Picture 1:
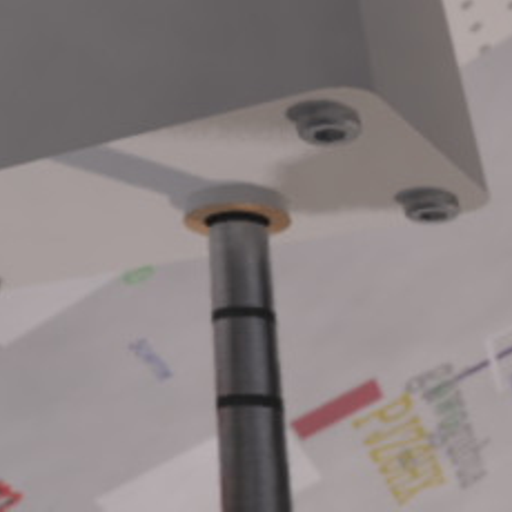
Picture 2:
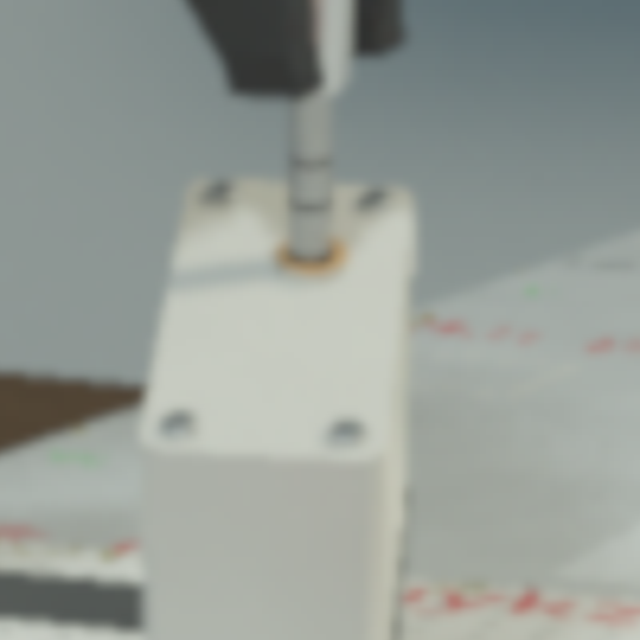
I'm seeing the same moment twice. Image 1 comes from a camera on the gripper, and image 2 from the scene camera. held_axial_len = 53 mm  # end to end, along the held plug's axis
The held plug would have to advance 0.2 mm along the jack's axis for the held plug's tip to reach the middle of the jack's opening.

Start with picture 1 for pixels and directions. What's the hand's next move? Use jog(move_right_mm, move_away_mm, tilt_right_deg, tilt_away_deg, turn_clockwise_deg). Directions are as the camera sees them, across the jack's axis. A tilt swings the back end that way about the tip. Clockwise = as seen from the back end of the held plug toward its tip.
jog(-0.1, 0.4, 0, 0, 0)
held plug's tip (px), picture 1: (237, 222)
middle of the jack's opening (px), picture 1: (236, 221)
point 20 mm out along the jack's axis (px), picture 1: (251, 441)
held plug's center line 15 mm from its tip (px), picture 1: (248, 382)
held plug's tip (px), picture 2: (309, 252)
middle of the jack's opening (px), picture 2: (311, 254)
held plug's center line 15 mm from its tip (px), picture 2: (311, 166)
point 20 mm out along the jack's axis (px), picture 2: (312, 138)
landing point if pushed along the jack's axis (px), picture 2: (309, 253)
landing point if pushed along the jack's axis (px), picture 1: (237, 220)
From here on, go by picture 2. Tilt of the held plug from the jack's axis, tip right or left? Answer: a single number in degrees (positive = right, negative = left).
0
